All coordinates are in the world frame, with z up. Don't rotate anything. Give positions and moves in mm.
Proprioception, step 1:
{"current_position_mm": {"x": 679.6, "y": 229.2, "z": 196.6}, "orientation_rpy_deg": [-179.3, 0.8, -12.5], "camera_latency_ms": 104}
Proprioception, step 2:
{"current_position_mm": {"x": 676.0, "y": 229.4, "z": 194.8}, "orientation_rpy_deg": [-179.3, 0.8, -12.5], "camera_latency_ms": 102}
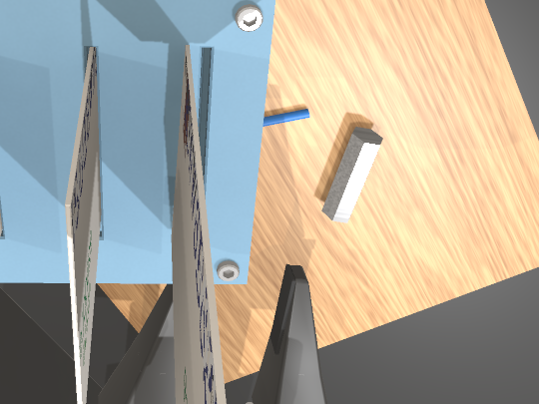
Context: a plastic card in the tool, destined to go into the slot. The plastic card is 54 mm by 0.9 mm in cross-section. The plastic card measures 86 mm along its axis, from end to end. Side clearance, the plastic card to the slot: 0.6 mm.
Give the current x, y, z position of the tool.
{"x": 676.0, "y": 229.4, "z": 194.8}

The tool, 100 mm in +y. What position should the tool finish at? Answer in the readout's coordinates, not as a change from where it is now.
{"x": 676.0, "y": 329.4, "z": 194.8}

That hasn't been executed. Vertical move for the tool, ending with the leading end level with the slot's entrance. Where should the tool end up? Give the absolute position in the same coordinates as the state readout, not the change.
{"x": 676.0, "y": 229.4, "z": 194.0}

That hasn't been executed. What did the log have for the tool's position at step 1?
{"x": 679.6, "y": 229.2, "z": 196.6}
